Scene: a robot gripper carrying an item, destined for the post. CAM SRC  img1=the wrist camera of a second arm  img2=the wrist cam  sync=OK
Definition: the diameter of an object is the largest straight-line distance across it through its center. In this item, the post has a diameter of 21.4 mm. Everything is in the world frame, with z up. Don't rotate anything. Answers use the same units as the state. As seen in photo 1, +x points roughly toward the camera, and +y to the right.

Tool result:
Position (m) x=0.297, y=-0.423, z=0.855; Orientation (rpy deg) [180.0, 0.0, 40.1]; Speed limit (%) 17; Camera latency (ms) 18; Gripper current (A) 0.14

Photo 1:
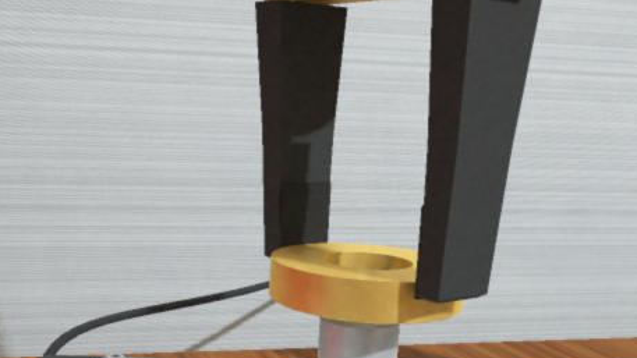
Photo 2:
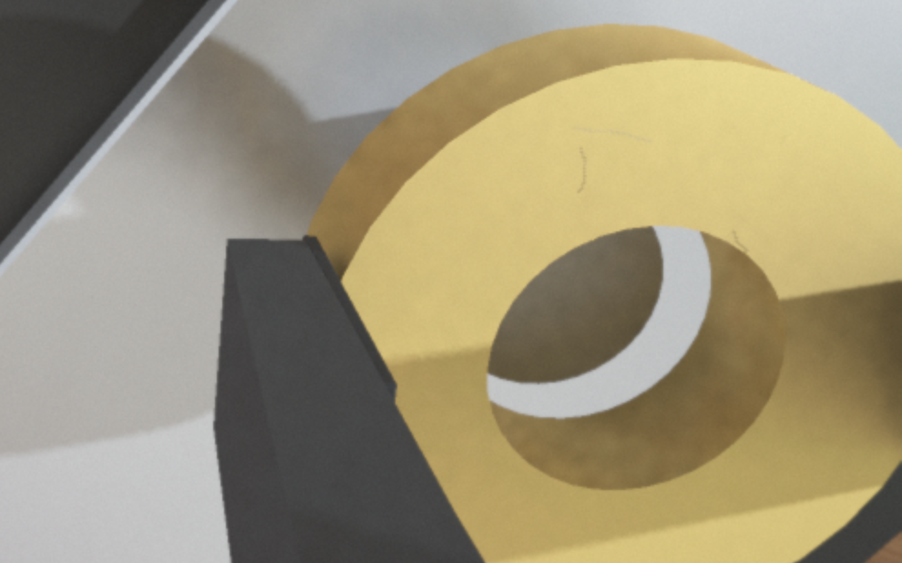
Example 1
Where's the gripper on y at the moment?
-0.423 m
